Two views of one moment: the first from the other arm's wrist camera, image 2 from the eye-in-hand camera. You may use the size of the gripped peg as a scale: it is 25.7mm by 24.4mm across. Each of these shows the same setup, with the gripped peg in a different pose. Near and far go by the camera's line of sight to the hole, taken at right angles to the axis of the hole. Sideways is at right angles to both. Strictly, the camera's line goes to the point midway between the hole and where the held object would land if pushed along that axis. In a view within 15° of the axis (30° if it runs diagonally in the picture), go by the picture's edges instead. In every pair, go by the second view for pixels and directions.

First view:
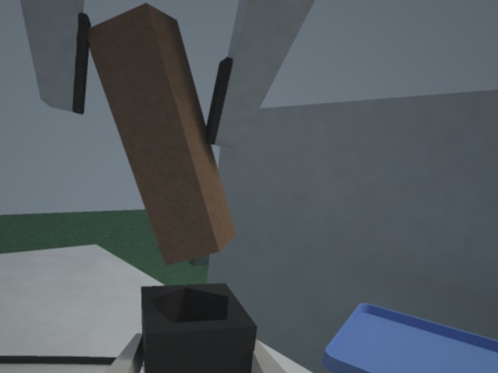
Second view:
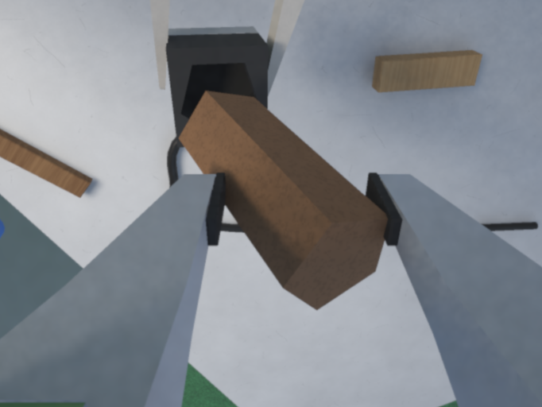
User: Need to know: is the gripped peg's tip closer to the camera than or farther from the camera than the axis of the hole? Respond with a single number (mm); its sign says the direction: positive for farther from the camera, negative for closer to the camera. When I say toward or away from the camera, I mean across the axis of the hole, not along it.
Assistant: 2.7

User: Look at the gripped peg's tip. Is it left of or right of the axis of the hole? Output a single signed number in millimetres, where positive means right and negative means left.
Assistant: -1.7

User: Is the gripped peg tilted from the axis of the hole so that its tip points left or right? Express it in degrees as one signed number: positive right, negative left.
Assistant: -17

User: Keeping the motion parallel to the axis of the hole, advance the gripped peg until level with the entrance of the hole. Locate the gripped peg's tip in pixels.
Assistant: (217, 107)

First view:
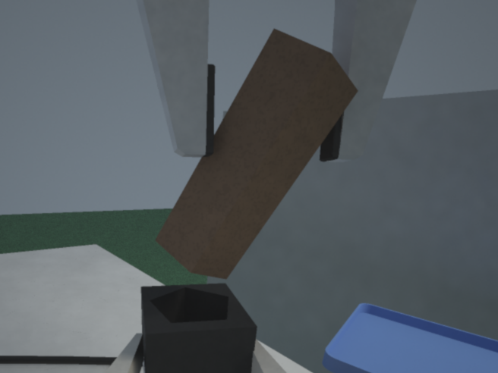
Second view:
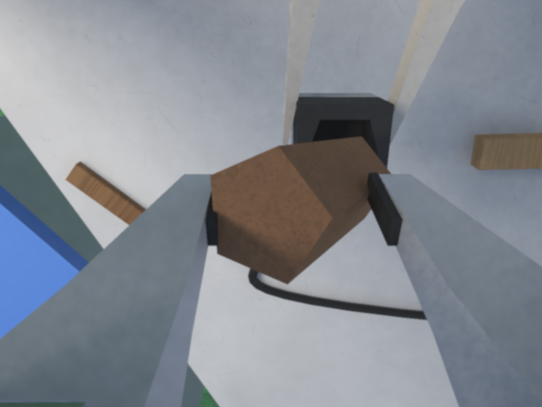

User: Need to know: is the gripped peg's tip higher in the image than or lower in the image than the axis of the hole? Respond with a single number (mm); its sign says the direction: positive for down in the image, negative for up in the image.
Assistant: 4.2

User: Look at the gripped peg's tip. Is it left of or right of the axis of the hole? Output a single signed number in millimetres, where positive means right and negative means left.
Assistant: -0.2

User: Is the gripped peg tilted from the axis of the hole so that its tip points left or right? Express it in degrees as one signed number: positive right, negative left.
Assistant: 27

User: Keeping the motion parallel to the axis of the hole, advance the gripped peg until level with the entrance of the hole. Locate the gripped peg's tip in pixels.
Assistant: (341, 164)

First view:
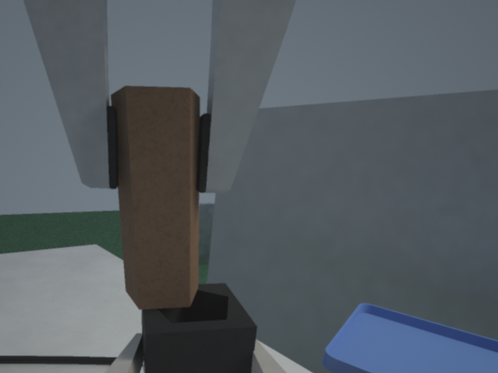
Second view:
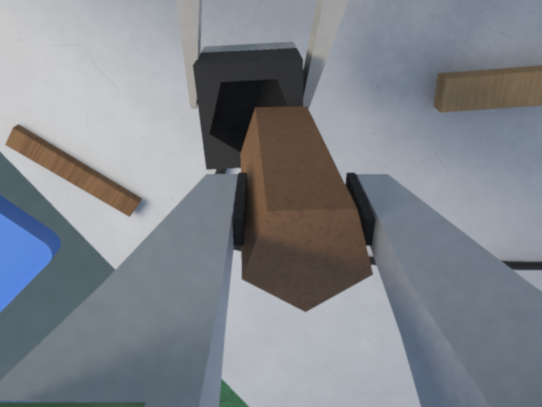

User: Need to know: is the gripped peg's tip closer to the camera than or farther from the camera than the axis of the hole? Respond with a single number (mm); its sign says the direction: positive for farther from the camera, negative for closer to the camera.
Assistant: 7.9

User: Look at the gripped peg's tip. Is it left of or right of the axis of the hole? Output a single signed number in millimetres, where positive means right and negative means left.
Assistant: 8.6

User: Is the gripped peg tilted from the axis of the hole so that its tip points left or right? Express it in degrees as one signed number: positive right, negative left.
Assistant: -2

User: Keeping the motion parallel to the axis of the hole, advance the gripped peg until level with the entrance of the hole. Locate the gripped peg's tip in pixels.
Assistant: (280, 139)

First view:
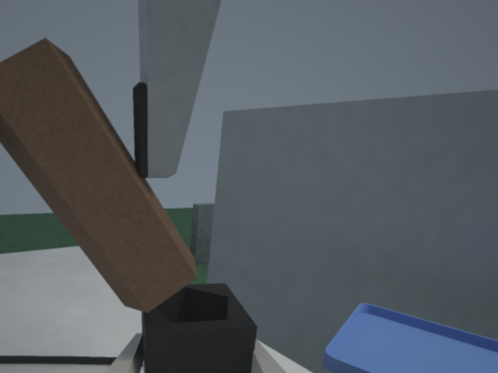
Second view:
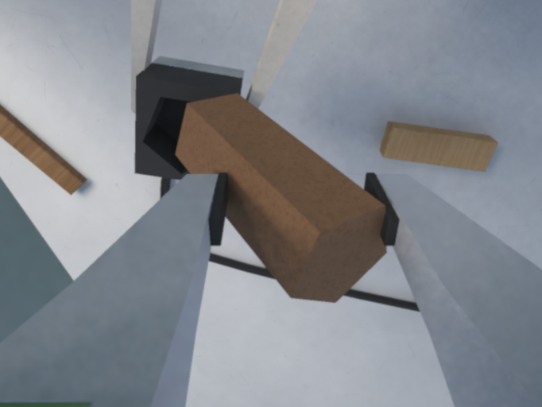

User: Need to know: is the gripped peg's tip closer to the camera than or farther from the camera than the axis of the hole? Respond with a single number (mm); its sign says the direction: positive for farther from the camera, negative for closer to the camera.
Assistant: -9.0

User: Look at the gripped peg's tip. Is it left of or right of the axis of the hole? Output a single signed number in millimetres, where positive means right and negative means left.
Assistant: 8.2

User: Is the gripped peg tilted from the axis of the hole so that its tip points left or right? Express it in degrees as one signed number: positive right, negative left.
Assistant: -32

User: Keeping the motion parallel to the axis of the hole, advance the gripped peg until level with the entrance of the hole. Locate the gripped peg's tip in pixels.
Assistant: (217, 121)

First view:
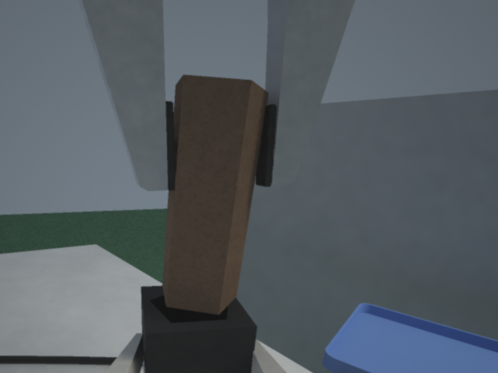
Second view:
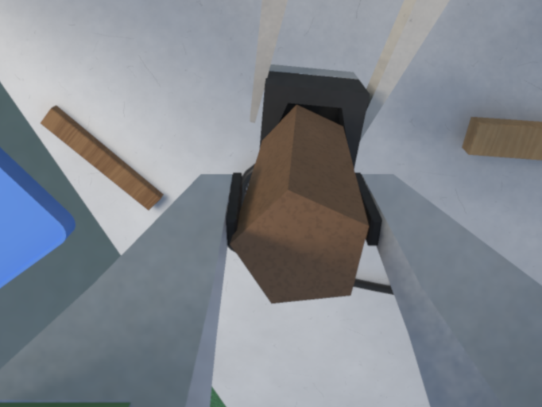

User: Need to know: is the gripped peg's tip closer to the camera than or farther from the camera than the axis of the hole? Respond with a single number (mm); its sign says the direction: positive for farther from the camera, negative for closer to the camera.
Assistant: 0.6

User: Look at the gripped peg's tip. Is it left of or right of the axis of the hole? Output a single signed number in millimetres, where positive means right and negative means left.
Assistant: -2.0

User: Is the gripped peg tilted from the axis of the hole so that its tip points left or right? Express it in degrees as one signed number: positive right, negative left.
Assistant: 3

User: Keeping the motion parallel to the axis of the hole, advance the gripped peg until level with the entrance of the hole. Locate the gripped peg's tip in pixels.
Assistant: (303, 143)
